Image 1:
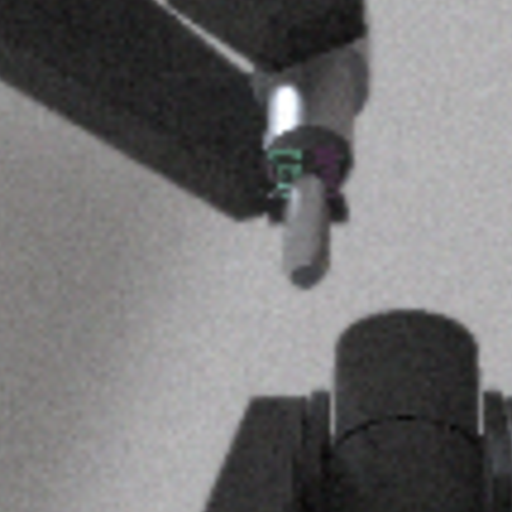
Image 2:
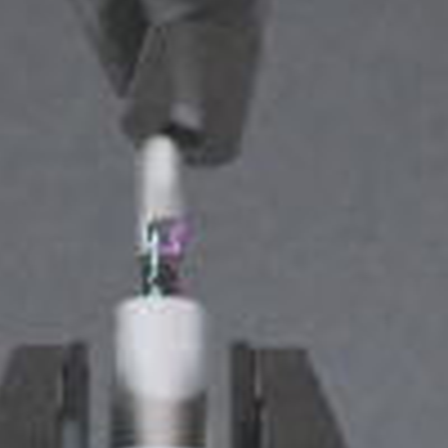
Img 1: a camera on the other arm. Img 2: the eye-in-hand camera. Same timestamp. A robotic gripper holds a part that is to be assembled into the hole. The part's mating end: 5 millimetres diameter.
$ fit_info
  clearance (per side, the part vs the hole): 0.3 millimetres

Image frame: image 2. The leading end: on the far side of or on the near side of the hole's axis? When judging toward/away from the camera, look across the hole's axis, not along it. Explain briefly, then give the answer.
Image 2: leading end at (159, 143), hole at (180, 136)
Image 1: leading end at (305, 277), hole at (406, 352)
Let g be the gap along the axis, d the offset away from image 2's camera, and s the offset to the right in image 2
s ≈ -2.1 mm
In image 2 it looks 1.3 mm out along the axis: 0.88 g + 0.48 d = 1.3
In image 1 it looks -10.4 mm across the axis (right is positive): 1.0 d - 0.06 s = -10.4
Solving: g = 7.2 mm, d = -10.5 mm
So: near side
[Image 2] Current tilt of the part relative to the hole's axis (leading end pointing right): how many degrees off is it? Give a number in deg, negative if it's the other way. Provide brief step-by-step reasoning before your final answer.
Leading end at (159, 143)
30 mm back along its center line: (159, 400)
If it were straight, that would be at (91, 390)
The difference has a component of 68.9 px right
At about 9.72 px/mm, that's 68.9 / 9.72 = 7.1 mm
Its back end leans asin(7.1 / 30) = 14° that way, so its leading end points left
So: -14
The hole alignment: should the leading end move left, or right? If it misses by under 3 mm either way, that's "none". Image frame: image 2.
none
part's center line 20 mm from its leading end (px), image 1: (309, 165)
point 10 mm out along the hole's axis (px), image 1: (406, 273)
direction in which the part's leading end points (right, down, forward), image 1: [0.03, 0.57, -0.82]
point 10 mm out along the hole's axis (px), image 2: (160, 208)
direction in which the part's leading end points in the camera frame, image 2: [0.01, -0.88, 0.48]
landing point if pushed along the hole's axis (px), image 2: (174, 89)
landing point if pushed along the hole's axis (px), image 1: (302, 336)
